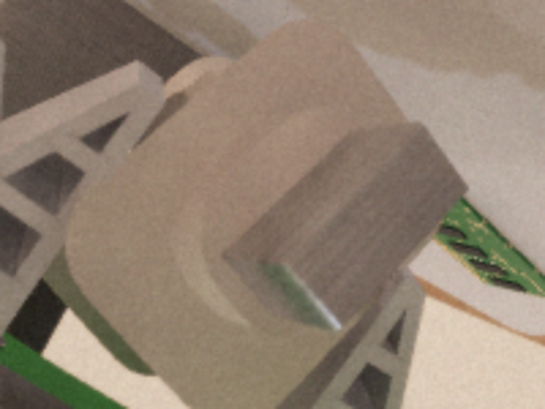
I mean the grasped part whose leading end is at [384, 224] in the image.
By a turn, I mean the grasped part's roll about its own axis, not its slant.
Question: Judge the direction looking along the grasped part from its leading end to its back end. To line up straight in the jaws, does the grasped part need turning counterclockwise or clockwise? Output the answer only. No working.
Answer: counterclockwise
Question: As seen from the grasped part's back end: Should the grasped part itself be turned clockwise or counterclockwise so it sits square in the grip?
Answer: clockwise
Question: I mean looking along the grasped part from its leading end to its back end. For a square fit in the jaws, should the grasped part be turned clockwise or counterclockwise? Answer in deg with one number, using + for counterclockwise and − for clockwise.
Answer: 15
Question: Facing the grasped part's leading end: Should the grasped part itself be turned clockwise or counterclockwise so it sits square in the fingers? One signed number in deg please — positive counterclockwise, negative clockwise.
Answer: 15
